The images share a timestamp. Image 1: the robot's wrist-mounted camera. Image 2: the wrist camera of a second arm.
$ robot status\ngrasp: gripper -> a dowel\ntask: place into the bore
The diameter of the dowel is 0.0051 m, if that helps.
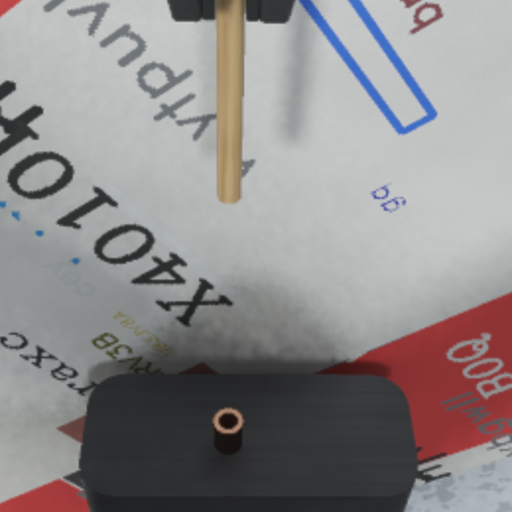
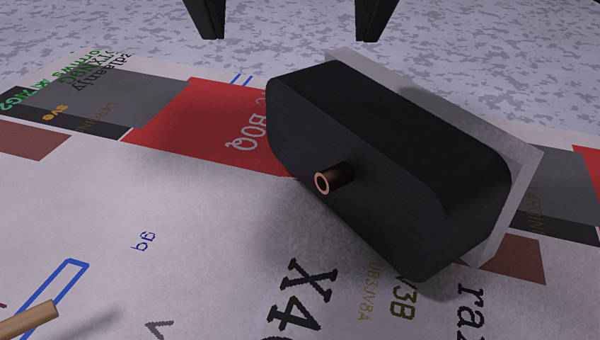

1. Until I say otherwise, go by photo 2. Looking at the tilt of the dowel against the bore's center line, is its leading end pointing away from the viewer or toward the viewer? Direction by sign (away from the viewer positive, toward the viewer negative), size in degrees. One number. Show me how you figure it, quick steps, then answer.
If it were straight, the dowel would be seen about 95° from end-on
It's seen about 95° from end-on
Its tail end leans 95 - 95 = 0°
Final answer: 0
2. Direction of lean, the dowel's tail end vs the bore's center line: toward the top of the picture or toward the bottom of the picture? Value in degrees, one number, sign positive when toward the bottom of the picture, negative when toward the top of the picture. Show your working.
Leading end at x=55, y=307
10 mm back along its center line: x=11, y=327
If it were straight, that would be at x=11, y=327
The difference has a component of 0.0 px toward the bottom of the picture
At about 4.07 px/mm, that's 0.0 / 4.07 = 0.0 mm
Its tail end leans asin(0.0 / 10) = 0° that way
Final answer: 0
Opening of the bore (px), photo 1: x=228, y=420
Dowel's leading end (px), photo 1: x=229, y=195
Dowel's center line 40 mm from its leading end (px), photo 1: x=230, y=24
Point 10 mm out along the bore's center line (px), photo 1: x=228, y=401
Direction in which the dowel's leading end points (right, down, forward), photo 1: [-0.02, 0.68, 0.74]
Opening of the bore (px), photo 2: x=321, y=183
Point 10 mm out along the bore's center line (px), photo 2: x=298, y=194
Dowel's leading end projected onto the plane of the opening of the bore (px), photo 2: x=322, y=184
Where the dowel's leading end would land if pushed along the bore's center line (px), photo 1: x=227, y=420
